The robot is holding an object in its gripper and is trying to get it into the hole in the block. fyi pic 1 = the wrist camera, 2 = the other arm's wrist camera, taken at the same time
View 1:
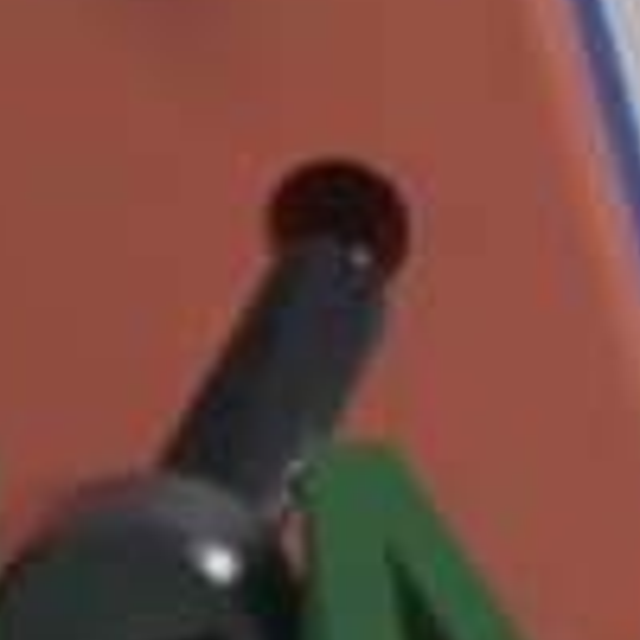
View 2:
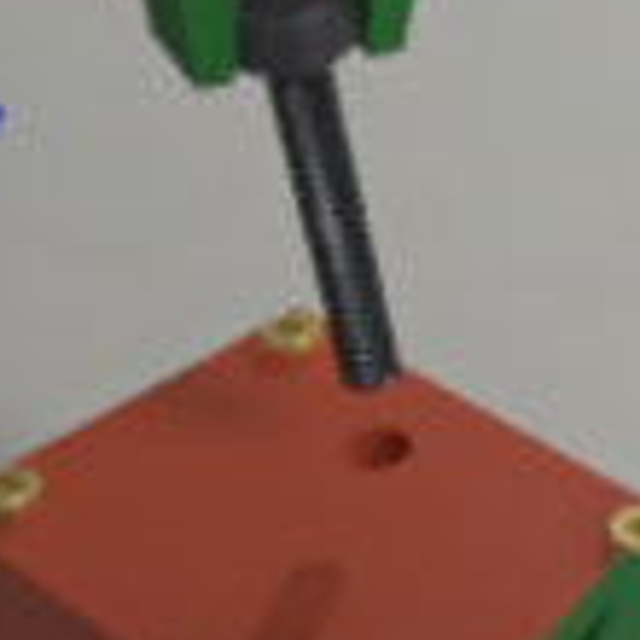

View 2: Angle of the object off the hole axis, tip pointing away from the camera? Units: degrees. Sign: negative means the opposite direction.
6.5

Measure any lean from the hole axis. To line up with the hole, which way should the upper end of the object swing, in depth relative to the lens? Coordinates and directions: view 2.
Away from the lens

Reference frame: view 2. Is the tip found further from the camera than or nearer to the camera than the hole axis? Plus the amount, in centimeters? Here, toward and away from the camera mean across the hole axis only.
0.1 cm nearer

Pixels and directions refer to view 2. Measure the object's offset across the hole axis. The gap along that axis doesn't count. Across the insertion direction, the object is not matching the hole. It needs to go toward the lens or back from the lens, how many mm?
Back from the lens, 1 mm.

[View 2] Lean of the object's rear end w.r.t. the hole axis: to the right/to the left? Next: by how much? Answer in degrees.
4.3° left

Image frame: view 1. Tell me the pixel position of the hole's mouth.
(336, 231)

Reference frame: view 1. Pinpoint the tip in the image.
(325, 301)

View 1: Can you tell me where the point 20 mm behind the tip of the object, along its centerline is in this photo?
(244, 452)

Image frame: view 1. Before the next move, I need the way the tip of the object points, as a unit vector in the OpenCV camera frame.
[0.20, -0.22, 0.95]

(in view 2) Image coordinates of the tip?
(371, 373)

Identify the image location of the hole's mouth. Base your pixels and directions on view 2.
(377, 448)

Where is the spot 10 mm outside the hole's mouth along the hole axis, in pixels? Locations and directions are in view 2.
(365, 364)

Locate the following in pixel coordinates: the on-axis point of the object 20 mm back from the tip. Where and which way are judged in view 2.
(331, 208)

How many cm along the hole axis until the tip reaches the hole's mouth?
1.0 cm

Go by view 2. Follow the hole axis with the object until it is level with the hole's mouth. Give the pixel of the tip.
(382, 453)

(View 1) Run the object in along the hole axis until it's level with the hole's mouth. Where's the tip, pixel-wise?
(336, 253)

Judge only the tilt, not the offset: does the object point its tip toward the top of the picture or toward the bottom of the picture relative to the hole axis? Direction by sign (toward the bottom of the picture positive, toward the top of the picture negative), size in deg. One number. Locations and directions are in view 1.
-4.5

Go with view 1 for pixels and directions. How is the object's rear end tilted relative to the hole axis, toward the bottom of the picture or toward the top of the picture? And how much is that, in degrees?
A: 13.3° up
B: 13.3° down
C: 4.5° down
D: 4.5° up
C
